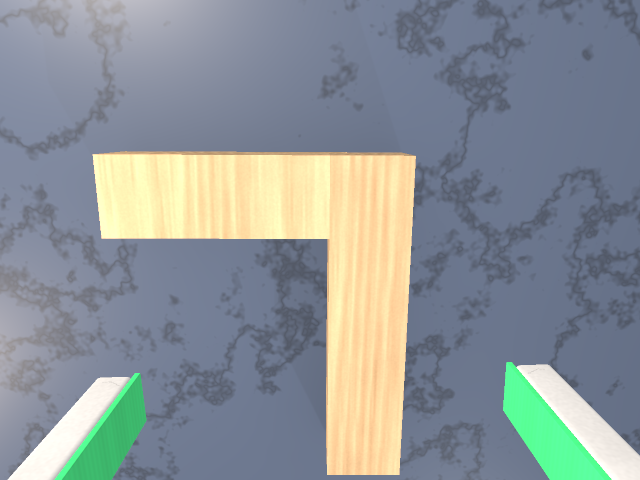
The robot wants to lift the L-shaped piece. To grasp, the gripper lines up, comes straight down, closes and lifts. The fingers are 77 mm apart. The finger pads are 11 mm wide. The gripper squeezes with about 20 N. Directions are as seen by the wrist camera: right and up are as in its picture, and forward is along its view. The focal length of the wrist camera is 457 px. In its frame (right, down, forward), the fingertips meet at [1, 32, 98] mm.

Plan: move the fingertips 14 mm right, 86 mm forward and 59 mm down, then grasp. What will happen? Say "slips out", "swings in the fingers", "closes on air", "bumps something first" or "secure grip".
closes on air
